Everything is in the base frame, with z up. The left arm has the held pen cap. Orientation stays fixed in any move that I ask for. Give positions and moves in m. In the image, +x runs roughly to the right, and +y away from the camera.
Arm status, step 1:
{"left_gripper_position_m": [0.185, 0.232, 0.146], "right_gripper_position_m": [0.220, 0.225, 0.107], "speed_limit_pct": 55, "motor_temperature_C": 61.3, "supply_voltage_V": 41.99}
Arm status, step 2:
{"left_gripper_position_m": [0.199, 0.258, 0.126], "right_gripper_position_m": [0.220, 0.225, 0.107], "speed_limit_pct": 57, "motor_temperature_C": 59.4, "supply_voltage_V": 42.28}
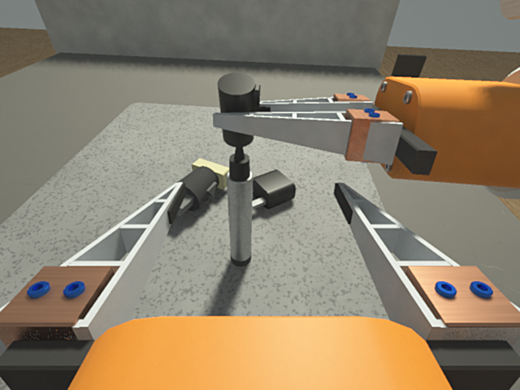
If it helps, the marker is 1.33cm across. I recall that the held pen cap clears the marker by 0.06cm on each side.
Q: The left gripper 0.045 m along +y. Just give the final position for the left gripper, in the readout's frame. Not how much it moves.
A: [0.199, 0.303, 0.126]
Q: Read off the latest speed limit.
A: 57%
